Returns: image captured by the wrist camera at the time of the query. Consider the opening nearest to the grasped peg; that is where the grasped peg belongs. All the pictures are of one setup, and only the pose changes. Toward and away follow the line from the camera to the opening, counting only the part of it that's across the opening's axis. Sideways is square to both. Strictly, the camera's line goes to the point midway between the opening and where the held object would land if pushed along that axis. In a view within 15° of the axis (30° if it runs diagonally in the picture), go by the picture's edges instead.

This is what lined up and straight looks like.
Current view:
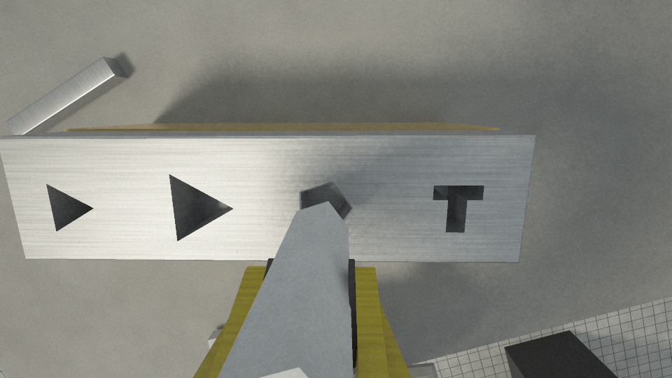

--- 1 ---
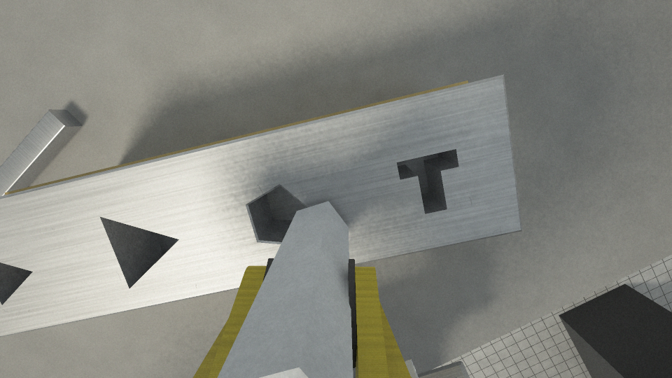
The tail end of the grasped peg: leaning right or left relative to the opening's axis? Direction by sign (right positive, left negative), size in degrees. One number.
0
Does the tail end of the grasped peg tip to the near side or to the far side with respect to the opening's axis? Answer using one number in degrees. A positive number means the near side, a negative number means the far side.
0

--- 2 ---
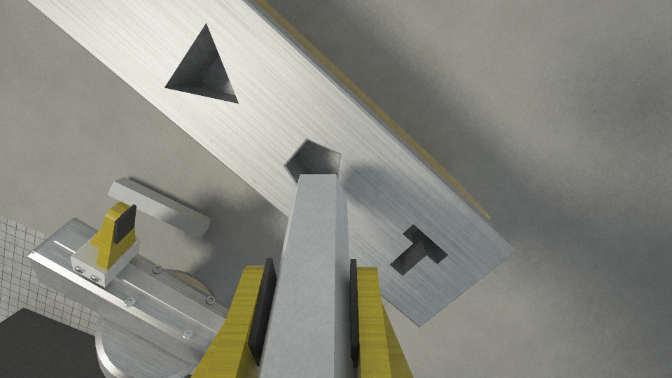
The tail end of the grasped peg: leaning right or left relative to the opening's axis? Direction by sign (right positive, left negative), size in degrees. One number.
12
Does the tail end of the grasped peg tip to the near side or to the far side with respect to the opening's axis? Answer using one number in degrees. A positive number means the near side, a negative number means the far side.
-12

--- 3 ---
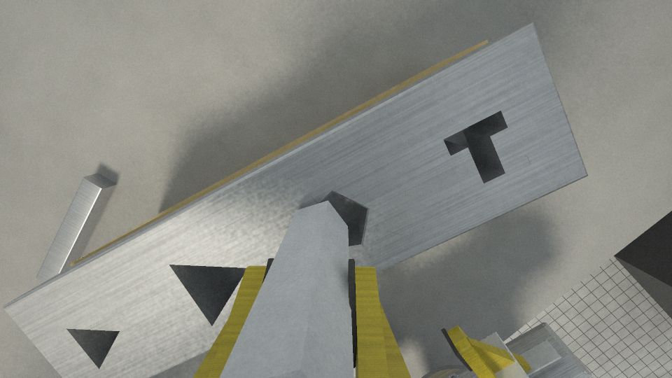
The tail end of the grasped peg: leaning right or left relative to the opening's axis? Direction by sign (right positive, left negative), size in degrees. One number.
0
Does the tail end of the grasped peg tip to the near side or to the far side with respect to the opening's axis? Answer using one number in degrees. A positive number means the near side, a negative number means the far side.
0

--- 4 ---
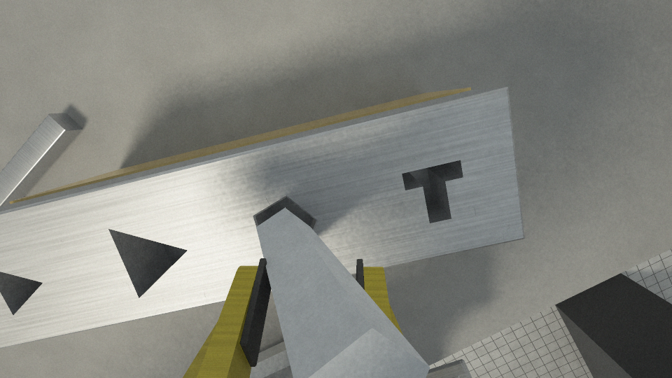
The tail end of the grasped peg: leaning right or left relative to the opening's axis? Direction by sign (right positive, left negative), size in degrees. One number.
14
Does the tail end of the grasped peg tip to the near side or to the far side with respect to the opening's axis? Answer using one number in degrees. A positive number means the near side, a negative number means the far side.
13

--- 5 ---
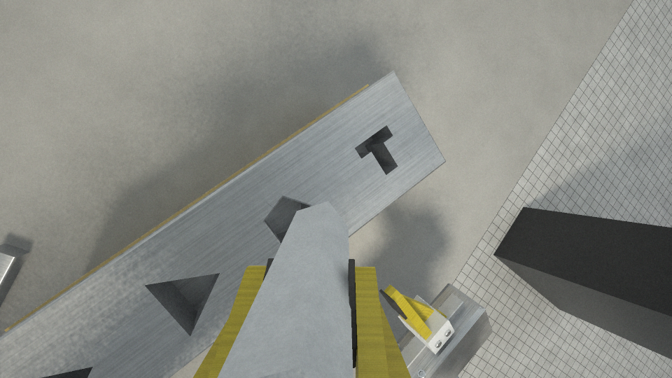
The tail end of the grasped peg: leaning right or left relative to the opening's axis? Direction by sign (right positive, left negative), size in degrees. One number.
-17
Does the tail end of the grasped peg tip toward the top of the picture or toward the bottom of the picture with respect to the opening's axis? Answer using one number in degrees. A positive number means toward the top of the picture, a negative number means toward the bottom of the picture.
-10
